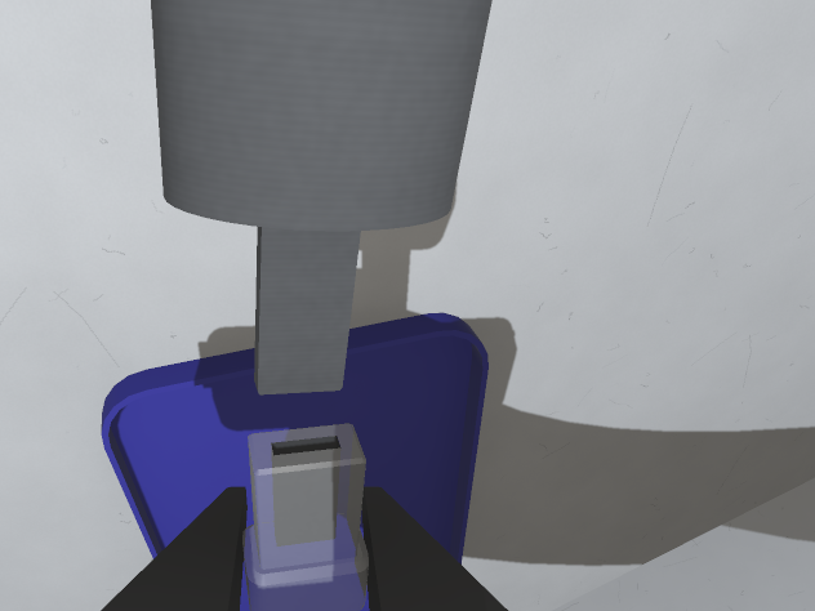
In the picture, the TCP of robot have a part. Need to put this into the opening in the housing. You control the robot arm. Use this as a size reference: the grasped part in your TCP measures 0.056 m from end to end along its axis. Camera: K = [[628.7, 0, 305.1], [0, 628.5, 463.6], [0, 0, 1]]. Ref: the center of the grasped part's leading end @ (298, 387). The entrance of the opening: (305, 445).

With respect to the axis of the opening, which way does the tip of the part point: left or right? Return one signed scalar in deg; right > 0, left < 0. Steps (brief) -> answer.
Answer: Tip at (298, 387)
20 mm back along its center line: (319, 77)
If it were straight, that would be at (297, 82)
The difference has a component of 21.8 px right
At about 18.19 px/mm, that's 21.8 / 18.19 = 1.2 mm
Its back end leans asin(1.2 / 20) = 3° that way, so its tip points left
So: -3

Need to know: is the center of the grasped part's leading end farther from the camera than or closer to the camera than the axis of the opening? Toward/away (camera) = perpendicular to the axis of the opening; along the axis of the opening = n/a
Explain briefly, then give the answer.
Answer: Tip at (298, 387), opening at (305, 445)
Gap along the axis ≈ 12.7 mm
Pushed straight in, it lands at (298, 504)
Its miss has a component of 59.1 px closer to the camera
Scale that way ≈ 7.31 px/mm
Offset = 59.1 / 7.31 = 8.1 mm
So: closer

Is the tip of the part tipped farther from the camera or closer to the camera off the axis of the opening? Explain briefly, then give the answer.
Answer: If it were straight, the part would be seen about 55° from end-on
It's seen about 60° from end-on
Its back end leans 60 - 55 = 5° farther from the camera, so its tip points closer to the camera
So: closer

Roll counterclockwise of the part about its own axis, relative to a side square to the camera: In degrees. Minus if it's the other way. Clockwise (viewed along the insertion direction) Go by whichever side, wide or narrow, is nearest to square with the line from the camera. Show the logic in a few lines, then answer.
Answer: Across its tip, its midline runs from (255, 389) to (339, 385)
Square to the camera, that would run from (255, 384) to (340, 390)
So it's rolled about 14° counterclockwise
So: +14
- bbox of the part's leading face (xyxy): [254, 379, 342, 395]
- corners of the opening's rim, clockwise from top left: (271, 442), (336, 435), (340, 447), (273, 455)
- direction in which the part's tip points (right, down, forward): [-0.07, 0.80, 0.60]
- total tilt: 6°
